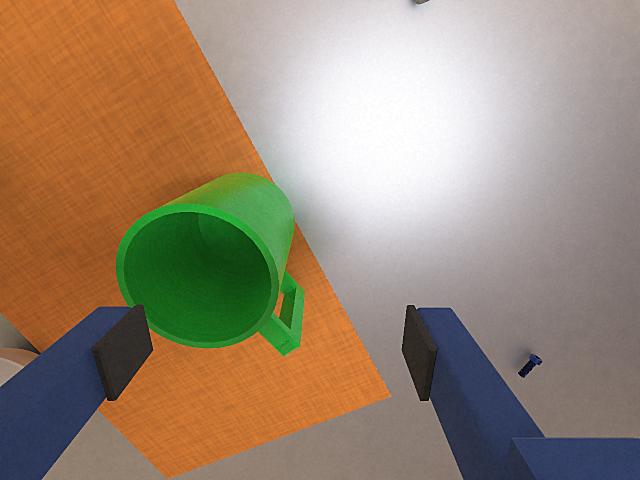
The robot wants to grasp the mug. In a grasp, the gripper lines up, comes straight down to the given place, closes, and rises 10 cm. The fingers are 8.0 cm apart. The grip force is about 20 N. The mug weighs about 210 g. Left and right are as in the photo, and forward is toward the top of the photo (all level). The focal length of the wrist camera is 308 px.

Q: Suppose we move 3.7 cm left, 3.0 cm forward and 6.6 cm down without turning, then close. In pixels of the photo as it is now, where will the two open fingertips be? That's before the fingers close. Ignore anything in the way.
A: (130, 191) and (297, 192)

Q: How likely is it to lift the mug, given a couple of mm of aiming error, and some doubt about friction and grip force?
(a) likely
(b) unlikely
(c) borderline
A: b

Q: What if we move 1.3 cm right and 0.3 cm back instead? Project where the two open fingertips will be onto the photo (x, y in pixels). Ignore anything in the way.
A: (191, 336) and (442, 336)

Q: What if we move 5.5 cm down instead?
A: (208, 257) and (374, 258)

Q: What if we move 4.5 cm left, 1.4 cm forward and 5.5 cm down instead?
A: (106, 231) and (278, 231)

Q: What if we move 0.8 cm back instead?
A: (153, 347) and (401, 348)
